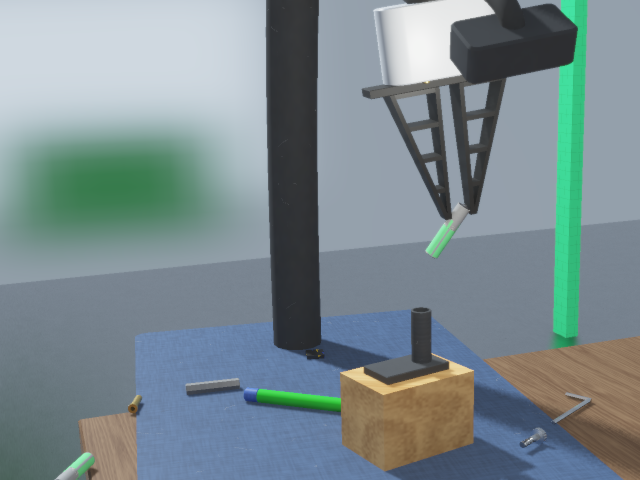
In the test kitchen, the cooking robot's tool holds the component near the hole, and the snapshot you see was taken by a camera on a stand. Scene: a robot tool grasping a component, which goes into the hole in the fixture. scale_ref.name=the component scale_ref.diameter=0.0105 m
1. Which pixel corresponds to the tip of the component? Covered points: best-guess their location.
[431, 254]

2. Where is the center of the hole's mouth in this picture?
[421, 309]

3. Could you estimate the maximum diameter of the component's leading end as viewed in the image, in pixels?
14

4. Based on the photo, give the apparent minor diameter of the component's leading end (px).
3

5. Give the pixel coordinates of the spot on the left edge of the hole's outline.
[413, 309]

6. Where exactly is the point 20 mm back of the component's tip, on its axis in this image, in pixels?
[446, 233]

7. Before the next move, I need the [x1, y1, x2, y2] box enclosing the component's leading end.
[425, 250, 436, 258]

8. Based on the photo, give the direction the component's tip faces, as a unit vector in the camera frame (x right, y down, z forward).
[-0.52, 0.81, 0.28]

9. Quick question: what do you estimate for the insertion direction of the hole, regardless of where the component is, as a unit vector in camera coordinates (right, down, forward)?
[0.03, 0.98, 0.21]

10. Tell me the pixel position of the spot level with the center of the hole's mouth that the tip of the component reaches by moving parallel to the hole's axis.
[431, 306]

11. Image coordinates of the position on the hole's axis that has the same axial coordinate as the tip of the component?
[420, 258]

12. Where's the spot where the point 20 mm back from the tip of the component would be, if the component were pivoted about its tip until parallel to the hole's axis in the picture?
[430, 228]

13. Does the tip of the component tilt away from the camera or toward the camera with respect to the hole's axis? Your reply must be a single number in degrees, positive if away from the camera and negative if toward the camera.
+3

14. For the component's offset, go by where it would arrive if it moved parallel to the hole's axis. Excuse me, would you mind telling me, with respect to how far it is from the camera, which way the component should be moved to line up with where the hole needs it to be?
Nearer the camera

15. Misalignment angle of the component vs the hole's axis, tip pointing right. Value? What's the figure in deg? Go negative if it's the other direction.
-34

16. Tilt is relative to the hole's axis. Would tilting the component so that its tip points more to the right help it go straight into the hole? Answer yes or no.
yes
